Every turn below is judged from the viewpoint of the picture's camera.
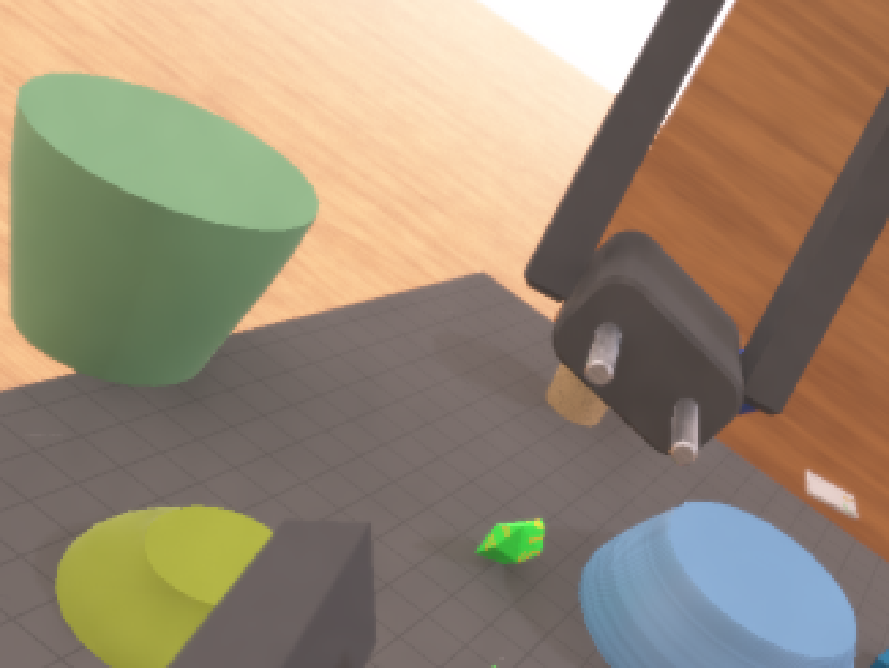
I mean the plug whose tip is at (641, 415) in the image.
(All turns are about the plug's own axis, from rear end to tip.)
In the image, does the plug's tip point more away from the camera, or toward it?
Toward

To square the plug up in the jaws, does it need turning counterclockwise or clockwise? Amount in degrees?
Counterclockwise, 16°
